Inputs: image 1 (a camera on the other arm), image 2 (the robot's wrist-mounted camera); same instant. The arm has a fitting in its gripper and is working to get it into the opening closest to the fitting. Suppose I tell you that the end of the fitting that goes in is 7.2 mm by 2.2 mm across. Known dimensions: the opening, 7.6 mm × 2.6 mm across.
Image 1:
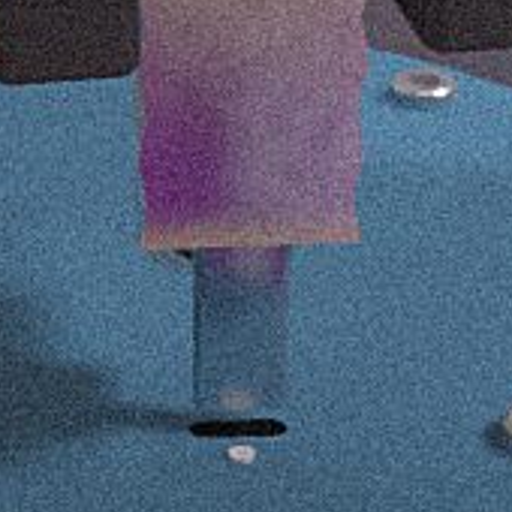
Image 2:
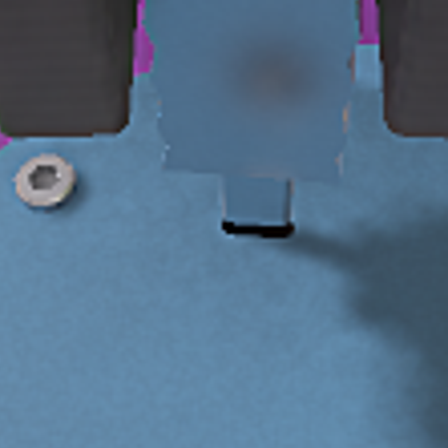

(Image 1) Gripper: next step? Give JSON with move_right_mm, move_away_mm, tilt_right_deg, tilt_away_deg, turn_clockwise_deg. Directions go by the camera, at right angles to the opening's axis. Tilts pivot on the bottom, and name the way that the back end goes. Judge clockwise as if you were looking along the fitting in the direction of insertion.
{"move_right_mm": -0.1, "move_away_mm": -0.1, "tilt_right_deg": 0, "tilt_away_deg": 0, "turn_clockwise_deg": 0}
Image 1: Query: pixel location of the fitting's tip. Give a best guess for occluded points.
[239, 402]
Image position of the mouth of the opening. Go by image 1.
[237, 428]
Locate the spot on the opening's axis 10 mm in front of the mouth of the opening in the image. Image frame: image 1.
[239, 315]
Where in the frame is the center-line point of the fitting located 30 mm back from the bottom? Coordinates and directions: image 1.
[246, 32]
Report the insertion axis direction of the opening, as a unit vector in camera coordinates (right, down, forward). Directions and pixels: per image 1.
[0.06, 0.83, 0.56]
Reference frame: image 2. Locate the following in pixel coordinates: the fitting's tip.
[256, 216]
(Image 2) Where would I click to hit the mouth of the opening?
[258, 226]
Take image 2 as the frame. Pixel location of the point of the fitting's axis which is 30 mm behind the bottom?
[257, 26]
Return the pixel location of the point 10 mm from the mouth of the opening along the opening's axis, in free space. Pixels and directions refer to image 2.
[258, 174]
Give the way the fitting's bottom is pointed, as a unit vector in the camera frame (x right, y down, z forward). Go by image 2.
[0.02, 0.31, 0.95]
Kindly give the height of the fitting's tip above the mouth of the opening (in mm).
2.3 mm
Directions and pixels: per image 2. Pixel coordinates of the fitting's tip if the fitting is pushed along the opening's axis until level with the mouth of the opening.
[256, 227]
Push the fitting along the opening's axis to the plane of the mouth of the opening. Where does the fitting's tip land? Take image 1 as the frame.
[239, 427]
